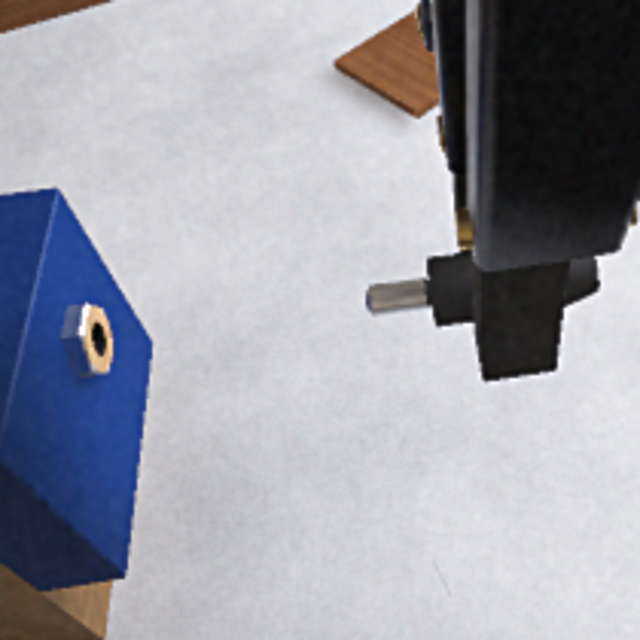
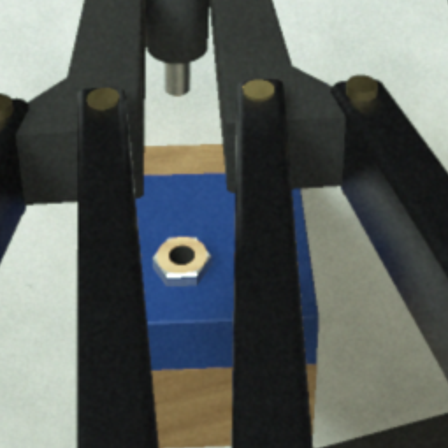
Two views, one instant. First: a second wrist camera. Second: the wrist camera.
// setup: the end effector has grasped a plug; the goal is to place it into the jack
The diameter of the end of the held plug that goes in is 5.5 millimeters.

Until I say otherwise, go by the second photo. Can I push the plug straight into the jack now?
Yes. It's lined up and straight, so slide it straight in.
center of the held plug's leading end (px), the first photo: (367, 301)
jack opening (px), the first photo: (98, 339)
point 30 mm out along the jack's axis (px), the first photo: (281, 313)
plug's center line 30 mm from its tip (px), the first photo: (540, 277)
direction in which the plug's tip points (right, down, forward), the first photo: [-0.99, 0.14, -0.05]
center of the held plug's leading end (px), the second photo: (177, 90)
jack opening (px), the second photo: (181, 255)
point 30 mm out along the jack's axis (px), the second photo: (178, 148)
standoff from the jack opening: 44.5 mm
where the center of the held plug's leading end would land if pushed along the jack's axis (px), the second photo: (181, 255)
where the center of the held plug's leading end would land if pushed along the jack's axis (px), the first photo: (99, 339)
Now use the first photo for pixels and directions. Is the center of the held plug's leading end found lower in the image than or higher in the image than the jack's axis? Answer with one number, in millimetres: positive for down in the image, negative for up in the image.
0.0
